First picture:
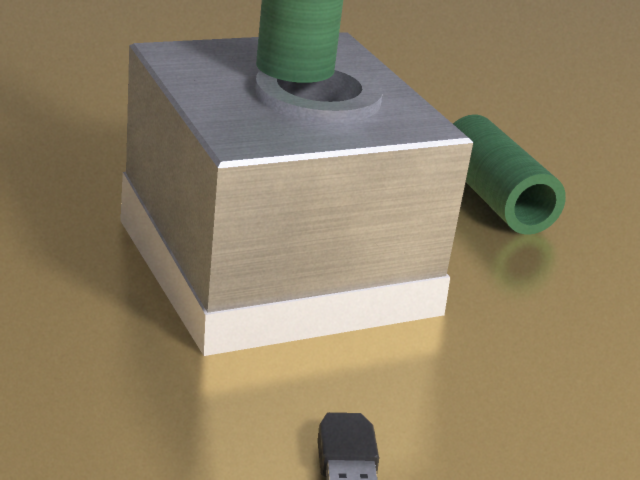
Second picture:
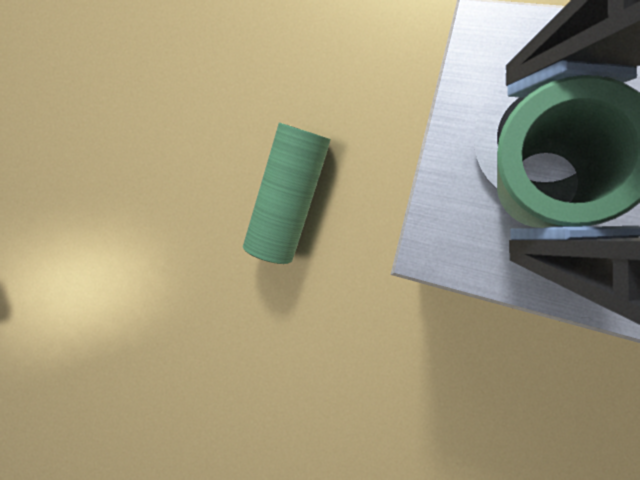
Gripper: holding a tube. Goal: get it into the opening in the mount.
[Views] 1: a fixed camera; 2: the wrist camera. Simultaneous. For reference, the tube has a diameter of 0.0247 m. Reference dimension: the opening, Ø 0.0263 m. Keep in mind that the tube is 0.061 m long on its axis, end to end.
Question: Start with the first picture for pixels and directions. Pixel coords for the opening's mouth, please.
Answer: [319, 83]

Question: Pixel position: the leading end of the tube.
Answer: [295, 66]

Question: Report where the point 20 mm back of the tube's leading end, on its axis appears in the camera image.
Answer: [301, 5]

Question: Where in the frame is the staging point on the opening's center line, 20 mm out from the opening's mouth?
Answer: [327, 21]

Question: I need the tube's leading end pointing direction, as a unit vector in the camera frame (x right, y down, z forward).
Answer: [-0.11, 0.85, 0.51]

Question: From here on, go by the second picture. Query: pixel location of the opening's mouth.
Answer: [547, 134]

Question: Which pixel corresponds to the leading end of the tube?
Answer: [543, 183]

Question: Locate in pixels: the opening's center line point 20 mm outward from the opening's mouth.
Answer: [555, 119]

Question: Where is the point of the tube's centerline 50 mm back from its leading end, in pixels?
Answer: [568, 159]

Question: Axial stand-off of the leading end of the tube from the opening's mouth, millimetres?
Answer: 0.1 mm

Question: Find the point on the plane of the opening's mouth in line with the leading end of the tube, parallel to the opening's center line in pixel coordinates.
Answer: [543, 183]

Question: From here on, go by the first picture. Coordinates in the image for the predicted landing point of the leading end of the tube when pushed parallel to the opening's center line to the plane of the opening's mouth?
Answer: [295, 67]

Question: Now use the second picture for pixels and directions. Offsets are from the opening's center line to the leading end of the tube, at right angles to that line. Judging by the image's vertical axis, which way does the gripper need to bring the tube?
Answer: Up

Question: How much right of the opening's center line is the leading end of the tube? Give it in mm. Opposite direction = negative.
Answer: -0.7

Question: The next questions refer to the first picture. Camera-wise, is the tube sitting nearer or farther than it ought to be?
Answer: farther

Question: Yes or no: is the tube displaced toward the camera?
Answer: No
